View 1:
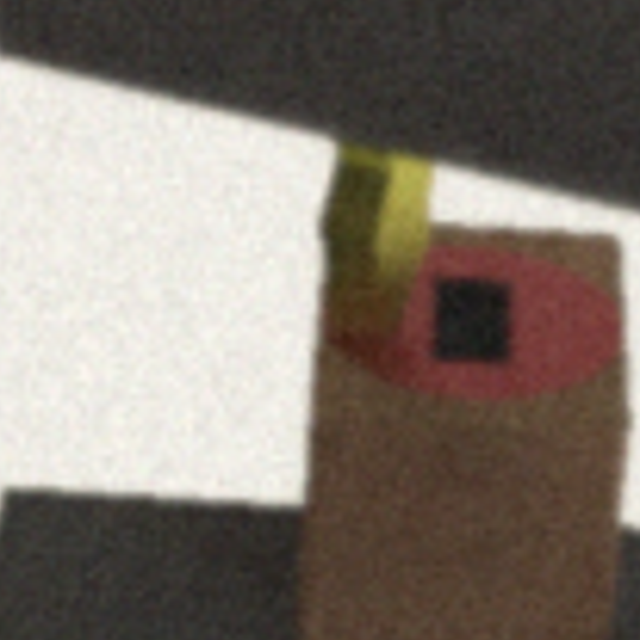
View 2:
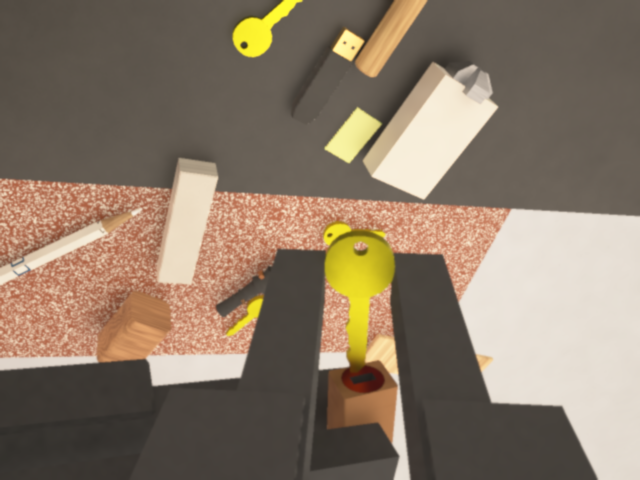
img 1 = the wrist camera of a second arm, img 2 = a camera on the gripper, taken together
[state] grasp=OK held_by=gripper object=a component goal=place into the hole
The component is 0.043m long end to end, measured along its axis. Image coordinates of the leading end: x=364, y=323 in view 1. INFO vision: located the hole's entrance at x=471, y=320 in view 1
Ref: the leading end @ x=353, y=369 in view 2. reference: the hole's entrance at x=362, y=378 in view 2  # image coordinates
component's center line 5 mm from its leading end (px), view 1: x=371, y=215
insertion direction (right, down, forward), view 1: [-0.01, 0.82, 0.57]
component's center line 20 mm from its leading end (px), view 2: x=357, y=310
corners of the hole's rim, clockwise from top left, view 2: x=349, y=377, x=371, y=372, x=376, y=379, x=353, y=384
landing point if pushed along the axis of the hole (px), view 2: x=353, y=369
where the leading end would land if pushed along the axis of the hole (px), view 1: x=363, y=326

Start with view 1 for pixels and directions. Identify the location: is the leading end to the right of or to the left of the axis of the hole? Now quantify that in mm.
4.3 mm left

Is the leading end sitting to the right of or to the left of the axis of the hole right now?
left

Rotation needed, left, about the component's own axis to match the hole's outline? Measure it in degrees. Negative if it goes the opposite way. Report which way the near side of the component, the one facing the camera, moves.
-23

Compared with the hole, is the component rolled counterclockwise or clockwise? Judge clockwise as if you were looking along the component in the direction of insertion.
clockwise

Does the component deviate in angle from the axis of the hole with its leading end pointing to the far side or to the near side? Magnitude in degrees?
0°

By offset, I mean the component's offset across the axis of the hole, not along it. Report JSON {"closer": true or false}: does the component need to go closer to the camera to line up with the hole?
{"closer": false}

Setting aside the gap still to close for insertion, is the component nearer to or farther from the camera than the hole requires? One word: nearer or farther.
nearer

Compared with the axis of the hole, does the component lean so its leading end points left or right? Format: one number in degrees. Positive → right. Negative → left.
0

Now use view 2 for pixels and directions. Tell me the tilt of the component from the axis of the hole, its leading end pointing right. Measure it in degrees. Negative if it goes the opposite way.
0

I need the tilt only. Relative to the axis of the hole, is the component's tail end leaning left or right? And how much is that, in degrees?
0°
